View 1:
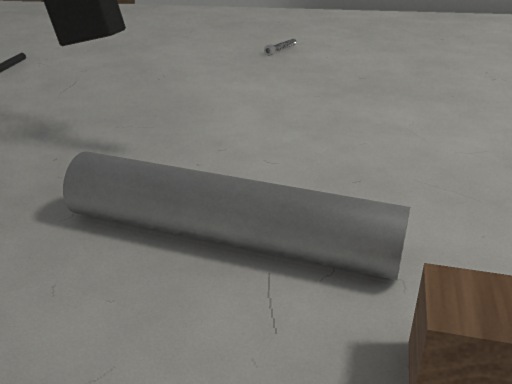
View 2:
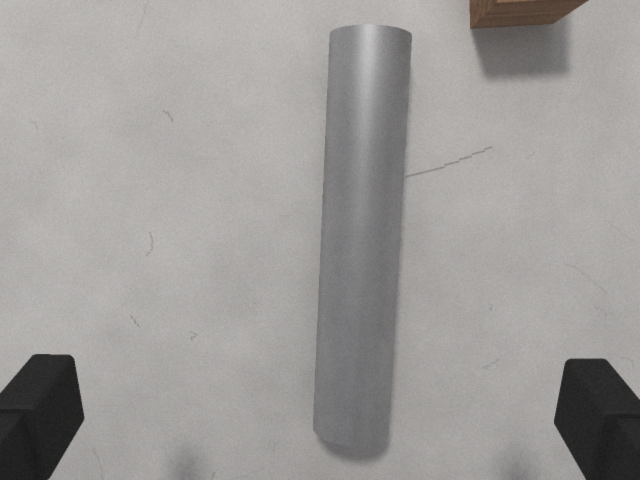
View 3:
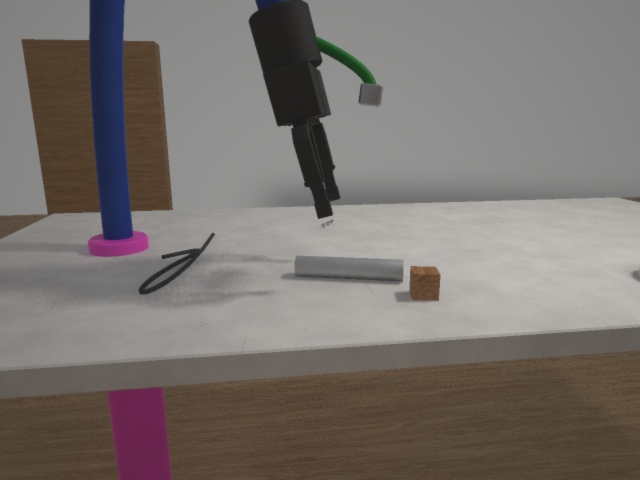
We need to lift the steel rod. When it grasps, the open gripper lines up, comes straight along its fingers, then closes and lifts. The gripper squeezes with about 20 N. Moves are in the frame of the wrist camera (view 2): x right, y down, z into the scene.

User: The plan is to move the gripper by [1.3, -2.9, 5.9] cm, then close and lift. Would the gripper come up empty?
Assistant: Yes

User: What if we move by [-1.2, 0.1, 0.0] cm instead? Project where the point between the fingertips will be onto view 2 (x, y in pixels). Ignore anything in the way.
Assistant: [265, 396]

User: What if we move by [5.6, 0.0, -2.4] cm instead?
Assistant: [626, 423]
